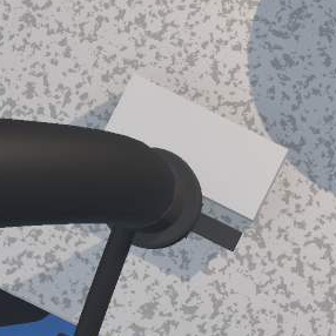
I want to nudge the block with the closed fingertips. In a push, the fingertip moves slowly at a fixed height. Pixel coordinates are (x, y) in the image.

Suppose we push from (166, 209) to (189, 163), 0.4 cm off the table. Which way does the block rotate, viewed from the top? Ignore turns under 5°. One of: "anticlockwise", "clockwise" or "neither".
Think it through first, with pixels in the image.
In the image, it goes mostly up.
The center of mass is at (194, 149).
The push's line passes through the center of mass.
Pushing up, through the center of mass, slides it with almost no turn.
Answer: neither
